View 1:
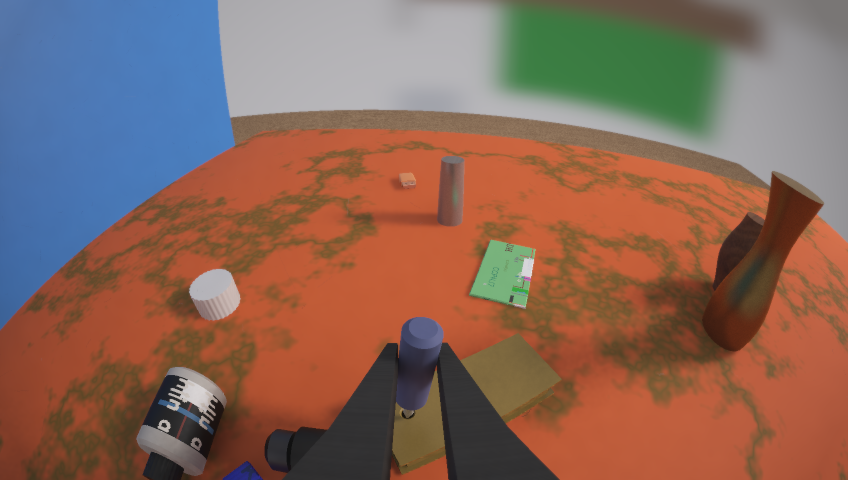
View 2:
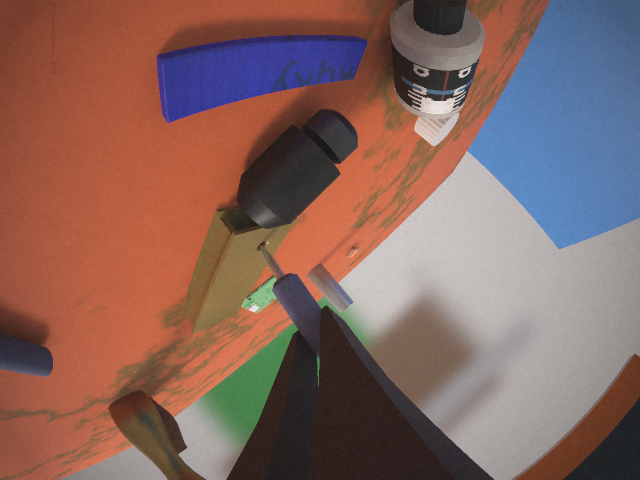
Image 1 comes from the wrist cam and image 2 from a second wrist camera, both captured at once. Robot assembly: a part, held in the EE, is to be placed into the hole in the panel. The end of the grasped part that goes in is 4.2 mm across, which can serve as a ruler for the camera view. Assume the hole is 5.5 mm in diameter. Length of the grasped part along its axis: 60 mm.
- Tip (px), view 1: (407, 417)
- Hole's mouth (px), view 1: (407, 412)
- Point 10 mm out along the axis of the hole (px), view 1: (406, 401)
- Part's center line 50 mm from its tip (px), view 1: (419, 348)
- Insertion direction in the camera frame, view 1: [-0.01, 0.84, 0.55]
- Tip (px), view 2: (260, 245)
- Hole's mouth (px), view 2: (262, 245)
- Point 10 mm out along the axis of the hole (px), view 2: (276, 262)
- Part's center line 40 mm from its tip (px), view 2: (313, 324)
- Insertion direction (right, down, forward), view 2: [-0.66, -0.70, 0.27]
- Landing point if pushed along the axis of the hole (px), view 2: (260, 245)
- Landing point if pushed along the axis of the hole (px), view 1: (407, 417)

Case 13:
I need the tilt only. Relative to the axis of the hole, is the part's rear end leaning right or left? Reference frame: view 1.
Right

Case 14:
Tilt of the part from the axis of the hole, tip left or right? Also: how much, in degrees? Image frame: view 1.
Left, 6°

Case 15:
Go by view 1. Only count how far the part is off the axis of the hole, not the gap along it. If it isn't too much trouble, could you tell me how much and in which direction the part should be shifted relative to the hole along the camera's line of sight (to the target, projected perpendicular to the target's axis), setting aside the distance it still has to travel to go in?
2.6 mm away from the camera
